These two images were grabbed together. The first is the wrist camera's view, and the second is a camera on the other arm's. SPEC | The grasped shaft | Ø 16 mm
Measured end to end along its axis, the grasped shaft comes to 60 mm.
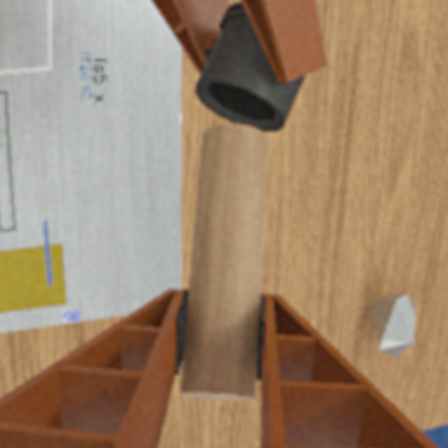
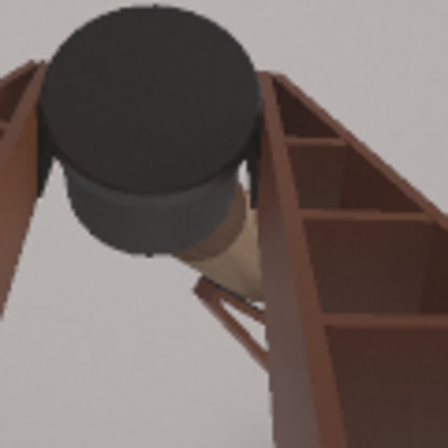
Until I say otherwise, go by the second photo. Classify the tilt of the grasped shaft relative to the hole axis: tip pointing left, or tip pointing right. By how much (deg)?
15° left
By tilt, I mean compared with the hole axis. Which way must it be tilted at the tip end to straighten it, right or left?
right
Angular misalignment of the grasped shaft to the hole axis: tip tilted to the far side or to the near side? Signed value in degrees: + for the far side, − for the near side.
-13
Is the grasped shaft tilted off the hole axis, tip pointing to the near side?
Yes
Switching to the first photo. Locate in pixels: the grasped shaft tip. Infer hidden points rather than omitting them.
[235, 140]
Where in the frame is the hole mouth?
[239, 107]
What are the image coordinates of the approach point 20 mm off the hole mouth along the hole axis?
[208, 176]
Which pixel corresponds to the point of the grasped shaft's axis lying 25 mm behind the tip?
[228, 239]
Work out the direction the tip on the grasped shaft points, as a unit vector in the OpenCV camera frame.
[0.06, -0.95, 0.30]
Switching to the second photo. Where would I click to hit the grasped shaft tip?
[196, 210]
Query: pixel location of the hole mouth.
[151, 177]
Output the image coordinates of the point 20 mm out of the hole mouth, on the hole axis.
[151, 230]
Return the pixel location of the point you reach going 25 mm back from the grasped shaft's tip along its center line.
[228, 237]
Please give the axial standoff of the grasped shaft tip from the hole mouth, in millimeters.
11.0
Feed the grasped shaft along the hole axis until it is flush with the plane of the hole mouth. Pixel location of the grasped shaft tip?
[198, 179]
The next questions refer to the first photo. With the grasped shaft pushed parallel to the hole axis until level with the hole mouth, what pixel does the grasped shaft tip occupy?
[252, 101]
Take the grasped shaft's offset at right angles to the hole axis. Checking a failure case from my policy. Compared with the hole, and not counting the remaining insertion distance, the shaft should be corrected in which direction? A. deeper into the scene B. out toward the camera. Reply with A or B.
A
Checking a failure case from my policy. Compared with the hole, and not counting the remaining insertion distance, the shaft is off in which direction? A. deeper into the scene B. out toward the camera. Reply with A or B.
B
